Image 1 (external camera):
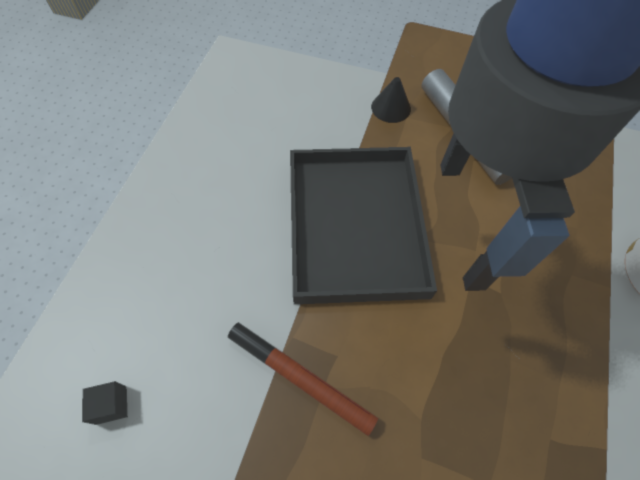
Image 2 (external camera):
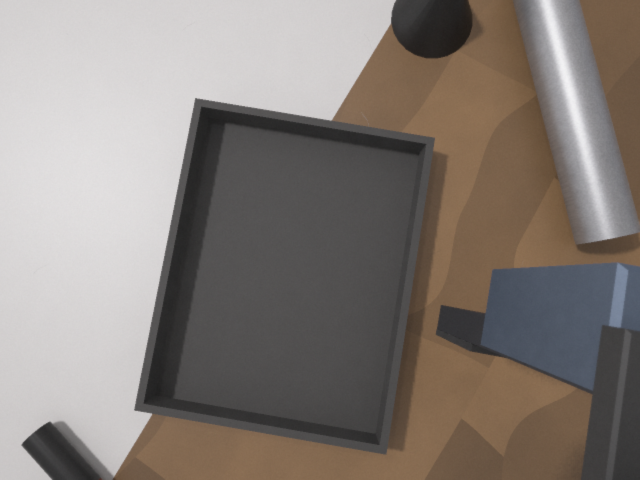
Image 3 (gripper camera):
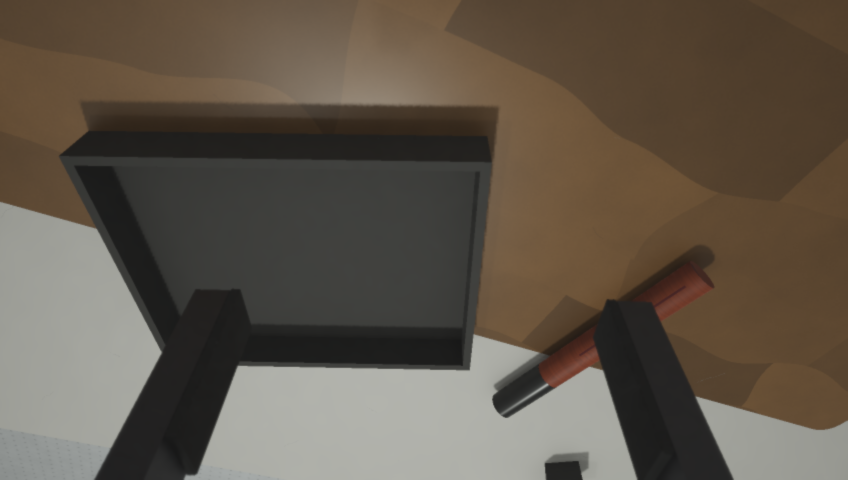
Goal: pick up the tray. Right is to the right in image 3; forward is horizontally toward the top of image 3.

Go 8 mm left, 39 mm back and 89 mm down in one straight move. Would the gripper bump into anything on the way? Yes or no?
No
